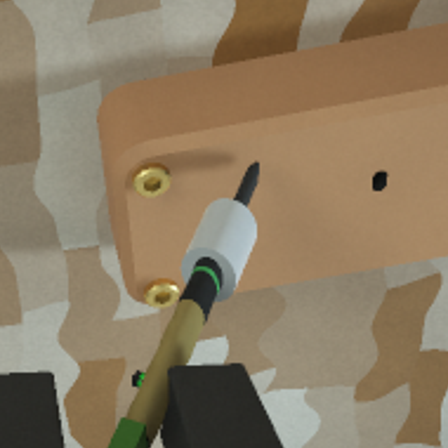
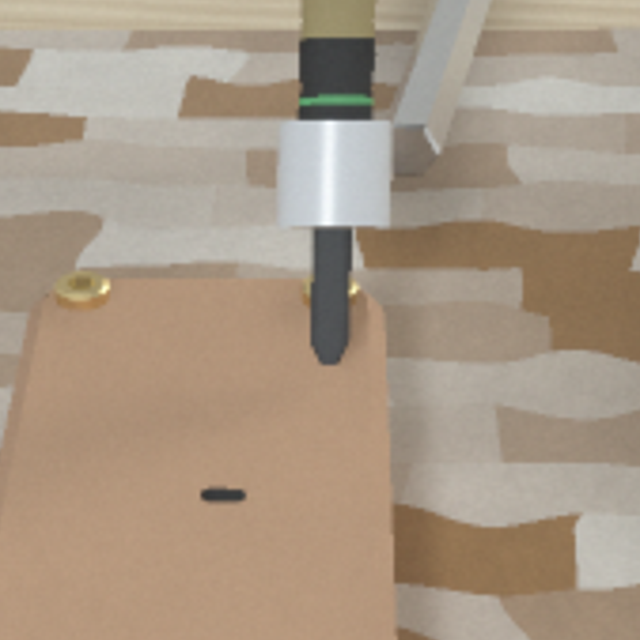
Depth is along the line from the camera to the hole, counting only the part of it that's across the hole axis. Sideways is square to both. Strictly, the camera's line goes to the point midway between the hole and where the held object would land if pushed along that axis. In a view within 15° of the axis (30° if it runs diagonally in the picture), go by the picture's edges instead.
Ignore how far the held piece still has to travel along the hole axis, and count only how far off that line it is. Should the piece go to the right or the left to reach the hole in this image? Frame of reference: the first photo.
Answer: The right
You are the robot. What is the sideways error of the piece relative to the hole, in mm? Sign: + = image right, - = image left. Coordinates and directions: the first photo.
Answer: -14.8 mm
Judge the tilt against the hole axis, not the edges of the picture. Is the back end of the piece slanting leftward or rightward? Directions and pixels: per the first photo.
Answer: It slants leftward.
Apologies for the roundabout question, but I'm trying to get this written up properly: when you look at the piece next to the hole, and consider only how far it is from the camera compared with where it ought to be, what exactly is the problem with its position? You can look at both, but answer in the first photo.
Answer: It's too close to the camera
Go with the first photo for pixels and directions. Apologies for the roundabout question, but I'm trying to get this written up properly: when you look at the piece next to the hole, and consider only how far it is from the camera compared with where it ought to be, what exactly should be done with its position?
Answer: Move it farther from the camera
